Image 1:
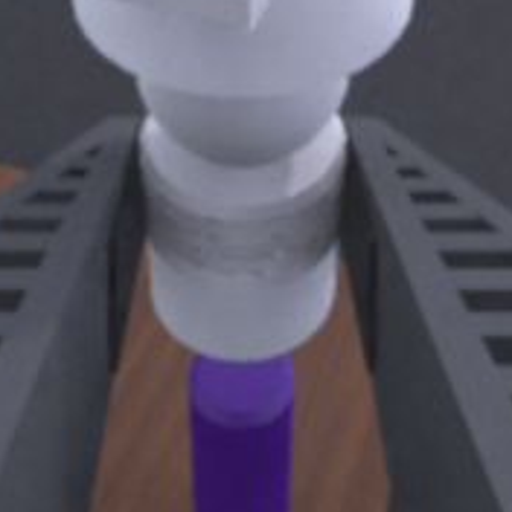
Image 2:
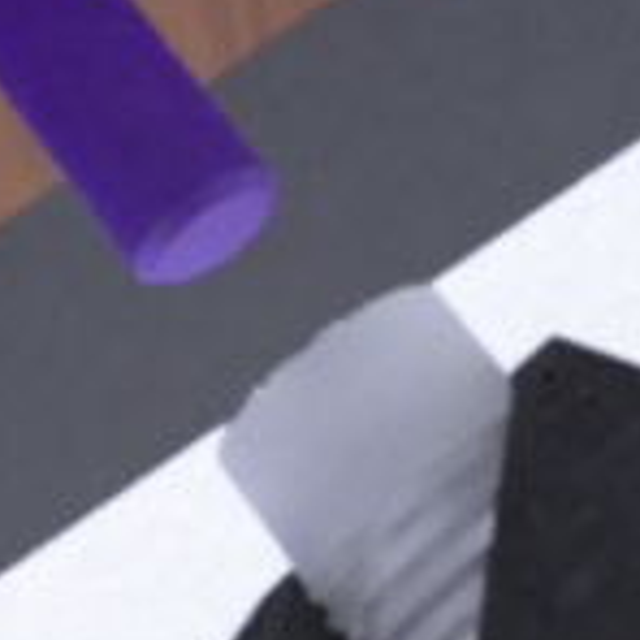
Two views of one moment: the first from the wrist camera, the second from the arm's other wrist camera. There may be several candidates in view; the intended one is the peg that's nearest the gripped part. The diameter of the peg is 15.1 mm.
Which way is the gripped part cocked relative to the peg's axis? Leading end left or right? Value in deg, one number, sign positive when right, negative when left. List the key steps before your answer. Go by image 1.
Leading end at (242, 282)
30 mm back along its center line: (242, 118)
If it were straight, that would be at (242, 118)
The difference has a component of 0.0 px left
At about 8.32 px/mm, that's 0.0 / 8.32 = 0.0 mm
Its back end leans asin(0.0 / 30) = 0° that way
Answer: 0

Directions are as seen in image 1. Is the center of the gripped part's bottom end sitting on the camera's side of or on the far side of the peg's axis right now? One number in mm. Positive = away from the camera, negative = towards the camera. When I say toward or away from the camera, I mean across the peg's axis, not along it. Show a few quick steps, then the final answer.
Image 1: leading end at (242, 282), peg at (241, 372)
Image 2: leading end at (329, 376), peg at (215, 236)
Let g be the gap along the axis, d the offset away from image 1's camera, and s the offset to the right in image 1
s ≈ 0.2 mm
In image 1 it looks 11.2 mm out along the axis: 0.57 g + 0.82 d = 11.2
In image 2 it looks 15.9 mm out along the axis: 0.93 g + 0.36 d + 0.1 s = 15.9
Solving: g = 16.1 mm, d = 2.4 mm
Answer: 2.4
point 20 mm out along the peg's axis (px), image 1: (241, 278)
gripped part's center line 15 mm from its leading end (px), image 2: (433, 510)
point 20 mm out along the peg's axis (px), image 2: (347, 407)
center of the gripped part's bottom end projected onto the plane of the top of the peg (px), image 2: (225, 240)
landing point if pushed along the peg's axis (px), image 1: (242, 357)

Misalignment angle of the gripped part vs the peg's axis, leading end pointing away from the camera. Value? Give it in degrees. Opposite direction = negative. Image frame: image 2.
0
